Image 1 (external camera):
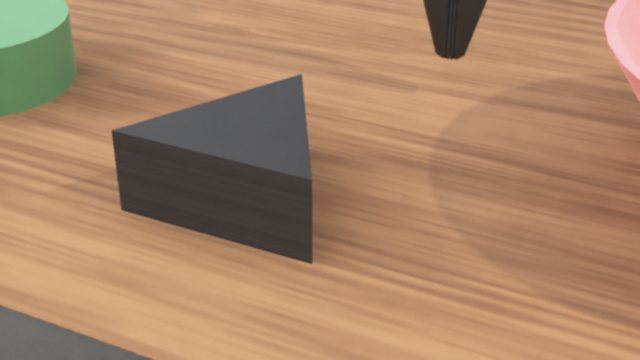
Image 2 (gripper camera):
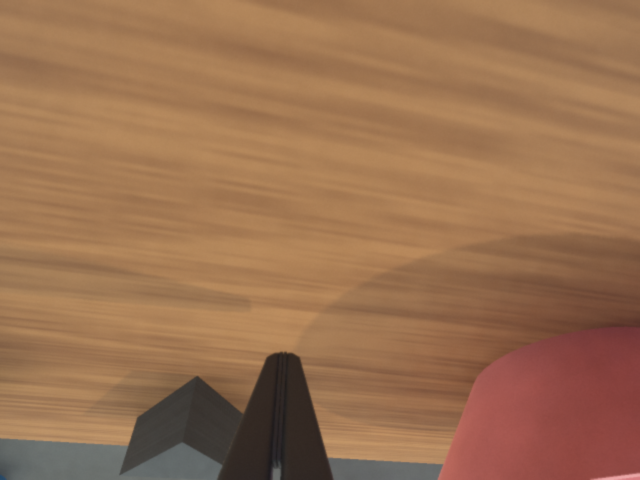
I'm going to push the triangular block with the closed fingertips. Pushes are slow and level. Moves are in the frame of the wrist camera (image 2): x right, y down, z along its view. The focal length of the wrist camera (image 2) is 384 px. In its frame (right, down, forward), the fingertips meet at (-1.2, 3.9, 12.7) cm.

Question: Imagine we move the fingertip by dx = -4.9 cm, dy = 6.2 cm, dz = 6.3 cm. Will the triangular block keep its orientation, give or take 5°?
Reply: No
